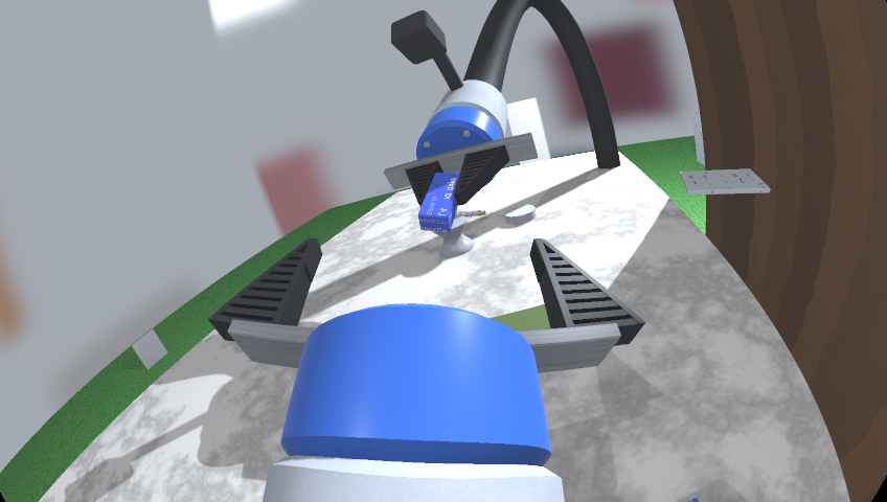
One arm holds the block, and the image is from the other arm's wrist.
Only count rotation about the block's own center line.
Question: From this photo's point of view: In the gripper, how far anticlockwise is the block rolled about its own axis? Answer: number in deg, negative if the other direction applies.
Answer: -17.8

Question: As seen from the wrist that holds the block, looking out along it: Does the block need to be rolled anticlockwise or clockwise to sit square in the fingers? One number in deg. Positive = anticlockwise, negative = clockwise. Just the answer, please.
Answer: -17.8
